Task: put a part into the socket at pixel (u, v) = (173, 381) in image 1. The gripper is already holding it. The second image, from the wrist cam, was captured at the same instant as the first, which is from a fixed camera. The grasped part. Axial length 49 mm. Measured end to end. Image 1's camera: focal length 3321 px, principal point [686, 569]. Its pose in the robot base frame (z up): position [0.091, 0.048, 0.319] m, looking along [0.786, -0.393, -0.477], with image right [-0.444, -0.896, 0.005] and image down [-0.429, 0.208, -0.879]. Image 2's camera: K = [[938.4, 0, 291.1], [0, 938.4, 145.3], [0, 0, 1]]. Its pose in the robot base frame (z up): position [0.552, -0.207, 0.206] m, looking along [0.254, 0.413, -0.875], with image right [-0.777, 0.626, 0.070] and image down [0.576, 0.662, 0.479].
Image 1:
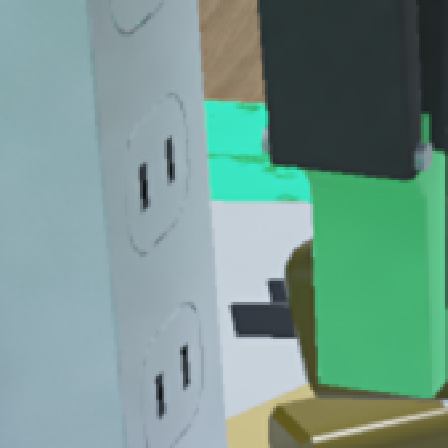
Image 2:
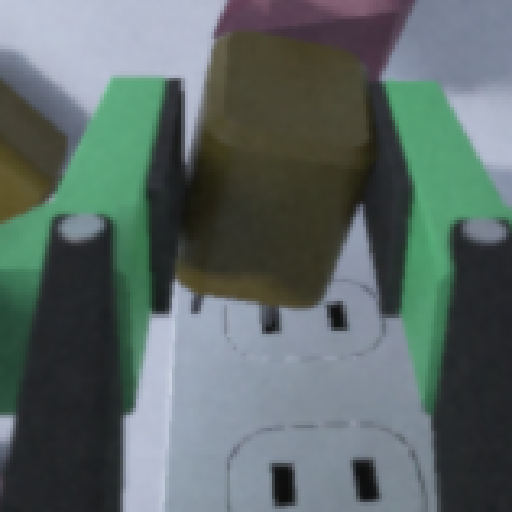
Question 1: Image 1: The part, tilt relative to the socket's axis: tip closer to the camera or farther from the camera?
Farther
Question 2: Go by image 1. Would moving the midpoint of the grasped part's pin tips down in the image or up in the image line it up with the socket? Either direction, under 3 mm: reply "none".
Down
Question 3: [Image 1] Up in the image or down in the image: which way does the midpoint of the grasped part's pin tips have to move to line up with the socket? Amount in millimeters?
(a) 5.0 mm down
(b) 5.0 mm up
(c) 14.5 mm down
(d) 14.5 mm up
c
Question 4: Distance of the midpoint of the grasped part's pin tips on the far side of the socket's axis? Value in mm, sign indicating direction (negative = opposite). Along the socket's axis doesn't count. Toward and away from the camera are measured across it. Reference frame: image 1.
+8.1
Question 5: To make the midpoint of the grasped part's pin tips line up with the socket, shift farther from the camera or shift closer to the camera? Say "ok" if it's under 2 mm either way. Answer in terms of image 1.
Closer
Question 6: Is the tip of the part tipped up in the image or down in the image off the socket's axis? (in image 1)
Down
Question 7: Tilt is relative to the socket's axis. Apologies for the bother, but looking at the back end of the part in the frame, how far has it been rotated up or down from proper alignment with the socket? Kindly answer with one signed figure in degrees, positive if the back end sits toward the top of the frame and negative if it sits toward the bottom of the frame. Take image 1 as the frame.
+4°
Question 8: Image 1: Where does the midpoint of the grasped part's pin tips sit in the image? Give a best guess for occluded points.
[251, 307]
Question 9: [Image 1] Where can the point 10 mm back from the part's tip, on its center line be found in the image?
[298, 308]
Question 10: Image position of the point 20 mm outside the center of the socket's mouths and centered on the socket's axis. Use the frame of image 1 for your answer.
[279, 392]
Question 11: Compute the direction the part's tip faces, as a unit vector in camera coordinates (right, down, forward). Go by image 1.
[-0.89, -0.04, 0.45]
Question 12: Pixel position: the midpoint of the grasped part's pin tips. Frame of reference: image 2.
[231, 307]
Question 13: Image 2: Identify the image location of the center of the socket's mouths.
[303, 317]
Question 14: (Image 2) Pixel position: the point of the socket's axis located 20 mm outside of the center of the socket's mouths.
[305, 229]
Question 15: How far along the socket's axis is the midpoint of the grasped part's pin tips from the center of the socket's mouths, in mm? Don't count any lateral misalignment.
10.6 mm
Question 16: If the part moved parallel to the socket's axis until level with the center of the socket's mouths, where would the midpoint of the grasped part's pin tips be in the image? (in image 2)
[233, 353]
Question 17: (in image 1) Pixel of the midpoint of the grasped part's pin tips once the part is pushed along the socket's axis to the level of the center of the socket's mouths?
[196, 302]
